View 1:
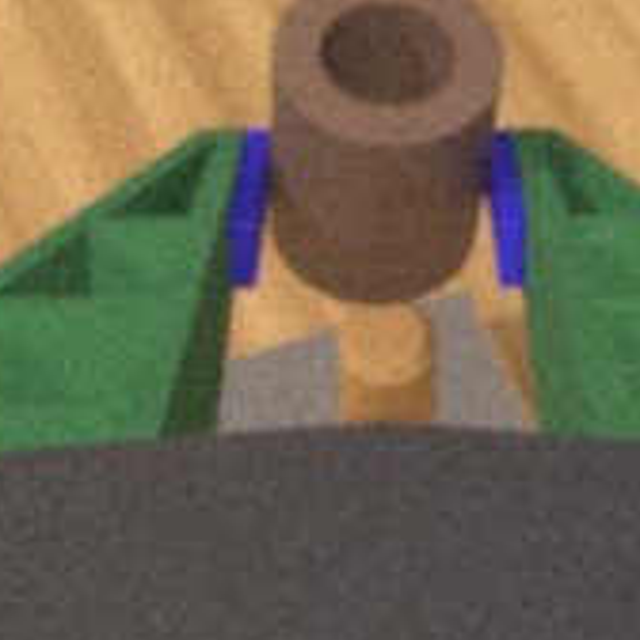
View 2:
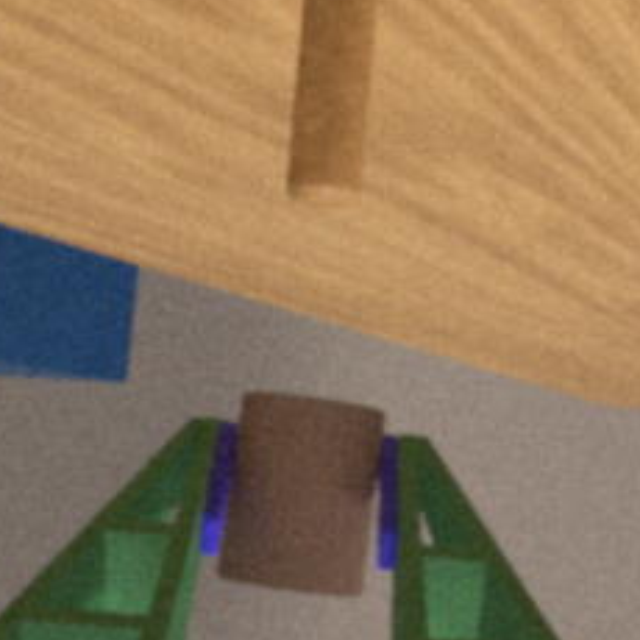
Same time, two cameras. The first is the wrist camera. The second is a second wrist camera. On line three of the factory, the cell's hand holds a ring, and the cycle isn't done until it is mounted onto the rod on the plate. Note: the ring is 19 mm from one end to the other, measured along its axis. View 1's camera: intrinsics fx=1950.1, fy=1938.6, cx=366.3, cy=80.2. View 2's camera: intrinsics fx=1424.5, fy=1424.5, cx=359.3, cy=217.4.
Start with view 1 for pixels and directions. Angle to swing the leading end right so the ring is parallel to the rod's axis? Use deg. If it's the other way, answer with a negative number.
3
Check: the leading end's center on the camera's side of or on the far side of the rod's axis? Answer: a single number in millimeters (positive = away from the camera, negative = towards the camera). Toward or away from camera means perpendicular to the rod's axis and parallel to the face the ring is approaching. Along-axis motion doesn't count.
-4.0
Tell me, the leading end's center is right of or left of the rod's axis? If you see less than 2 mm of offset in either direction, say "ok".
ok
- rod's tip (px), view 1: (387, 334)
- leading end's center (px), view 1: (373, 220)
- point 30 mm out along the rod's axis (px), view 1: (388, 107)
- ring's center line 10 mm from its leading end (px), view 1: (380, 135)
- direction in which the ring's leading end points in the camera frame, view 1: [-0.05, 0.63, 0.77]
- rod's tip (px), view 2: (322, 203)
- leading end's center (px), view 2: (314, 401)
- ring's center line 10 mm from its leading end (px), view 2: (301, 497)
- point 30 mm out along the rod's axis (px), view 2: (298, 478)
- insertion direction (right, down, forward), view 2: [0.08, -0.98, 0.18]
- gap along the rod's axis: 21.9 mm
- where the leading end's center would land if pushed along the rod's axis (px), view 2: (332, 197)
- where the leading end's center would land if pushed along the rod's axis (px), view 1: (374, 376)
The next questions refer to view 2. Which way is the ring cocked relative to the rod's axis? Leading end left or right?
right
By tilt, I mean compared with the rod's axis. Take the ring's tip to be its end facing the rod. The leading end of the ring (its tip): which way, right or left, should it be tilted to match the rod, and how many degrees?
Left, 3°
